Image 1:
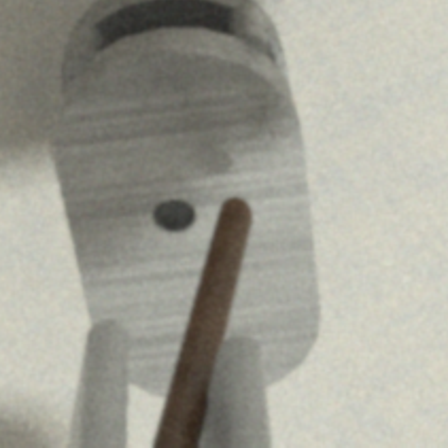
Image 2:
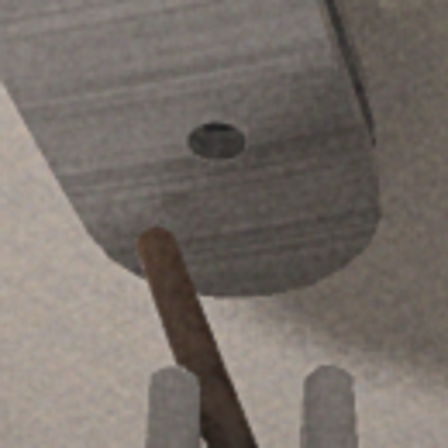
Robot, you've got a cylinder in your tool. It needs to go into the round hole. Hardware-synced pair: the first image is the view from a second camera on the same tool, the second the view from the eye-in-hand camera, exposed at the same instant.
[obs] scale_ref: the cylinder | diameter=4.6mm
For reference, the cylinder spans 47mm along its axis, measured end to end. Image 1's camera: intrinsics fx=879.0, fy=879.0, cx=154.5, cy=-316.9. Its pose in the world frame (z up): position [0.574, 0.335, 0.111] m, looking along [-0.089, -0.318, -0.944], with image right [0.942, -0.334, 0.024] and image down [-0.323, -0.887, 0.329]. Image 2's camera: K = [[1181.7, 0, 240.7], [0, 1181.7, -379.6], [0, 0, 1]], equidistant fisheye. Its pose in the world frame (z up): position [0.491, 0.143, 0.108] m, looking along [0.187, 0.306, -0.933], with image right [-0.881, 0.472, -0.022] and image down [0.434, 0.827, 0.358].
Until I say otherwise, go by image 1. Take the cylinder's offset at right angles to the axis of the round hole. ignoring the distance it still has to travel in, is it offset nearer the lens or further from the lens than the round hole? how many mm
nearer the lens, 7.8 mm
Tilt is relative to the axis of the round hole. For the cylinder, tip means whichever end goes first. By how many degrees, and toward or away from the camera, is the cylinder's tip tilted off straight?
4 degrees, away from the camera.
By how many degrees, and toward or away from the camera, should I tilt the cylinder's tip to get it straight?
4 degrees, toward the camera.
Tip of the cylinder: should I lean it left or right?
Left.
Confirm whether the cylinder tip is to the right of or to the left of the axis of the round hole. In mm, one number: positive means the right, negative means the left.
9.3
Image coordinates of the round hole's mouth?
[174, 216]
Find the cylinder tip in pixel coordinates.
[239, 202]
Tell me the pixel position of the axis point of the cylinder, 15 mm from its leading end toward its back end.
[212, 303]
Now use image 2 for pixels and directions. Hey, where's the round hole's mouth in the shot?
[217, 143]
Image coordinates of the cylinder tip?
[151, 232]
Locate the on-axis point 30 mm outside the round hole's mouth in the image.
[205, 370]
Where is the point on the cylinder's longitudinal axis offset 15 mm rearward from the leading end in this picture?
[189, 334]
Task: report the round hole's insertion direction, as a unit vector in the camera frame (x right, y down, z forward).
[0.02, -0.36, 0.93]
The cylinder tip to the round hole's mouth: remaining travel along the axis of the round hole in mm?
5.1 mm
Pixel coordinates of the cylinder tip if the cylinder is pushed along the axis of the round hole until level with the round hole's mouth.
[155, 198]
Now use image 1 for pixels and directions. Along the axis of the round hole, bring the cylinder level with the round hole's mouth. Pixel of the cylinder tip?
[235, 170]
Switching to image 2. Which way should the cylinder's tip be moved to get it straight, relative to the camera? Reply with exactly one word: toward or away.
toward
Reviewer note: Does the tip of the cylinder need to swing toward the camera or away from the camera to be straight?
The tip needs to swing 2° toward the camera.
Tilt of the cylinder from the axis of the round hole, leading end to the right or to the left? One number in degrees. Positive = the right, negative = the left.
-19
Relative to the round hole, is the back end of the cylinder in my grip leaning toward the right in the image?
Yes
